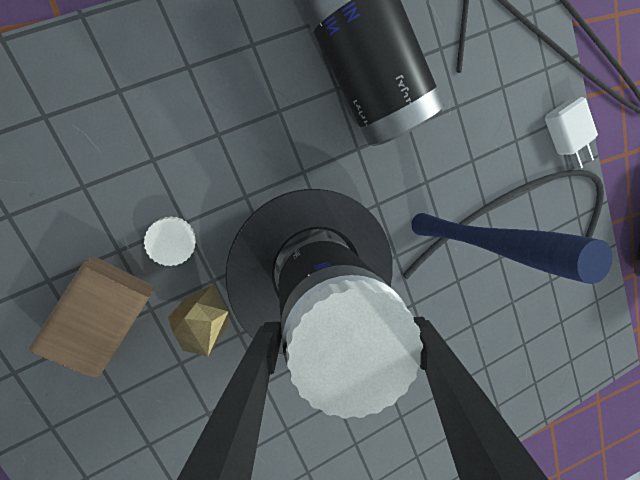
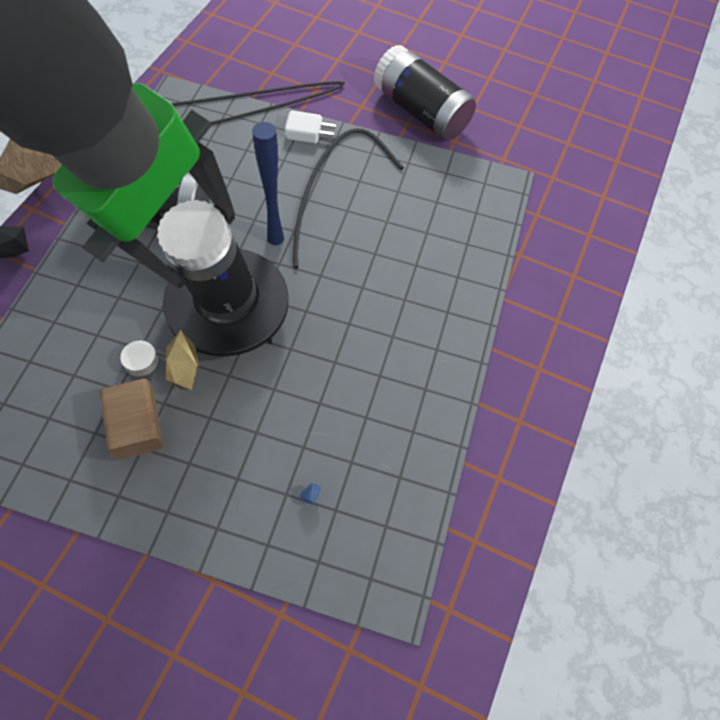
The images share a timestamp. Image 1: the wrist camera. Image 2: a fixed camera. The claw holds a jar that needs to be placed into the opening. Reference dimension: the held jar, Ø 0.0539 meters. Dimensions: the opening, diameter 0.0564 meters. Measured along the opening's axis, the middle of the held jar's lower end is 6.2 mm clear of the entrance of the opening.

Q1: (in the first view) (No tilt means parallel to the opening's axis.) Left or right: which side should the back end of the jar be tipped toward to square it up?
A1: Right

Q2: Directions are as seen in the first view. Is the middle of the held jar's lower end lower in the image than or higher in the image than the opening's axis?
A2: Lower

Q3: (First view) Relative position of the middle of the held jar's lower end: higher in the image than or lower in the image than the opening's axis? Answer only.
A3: Lower

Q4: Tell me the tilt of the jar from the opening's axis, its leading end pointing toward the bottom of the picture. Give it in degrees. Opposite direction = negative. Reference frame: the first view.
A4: 0
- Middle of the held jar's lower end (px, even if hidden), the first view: [319, 278]
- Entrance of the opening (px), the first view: [317, 272]
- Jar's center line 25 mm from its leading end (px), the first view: [325, 289]
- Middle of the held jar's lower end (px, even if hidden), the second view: [226, 293]
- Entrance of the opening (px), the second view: [225, 295]
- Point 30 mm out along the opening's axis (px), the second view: [221, 276]
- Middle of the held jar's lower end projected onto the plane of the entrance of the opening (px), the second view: [227, 296]
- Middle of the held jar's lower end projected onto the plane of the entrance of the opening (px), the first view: [317, 276]
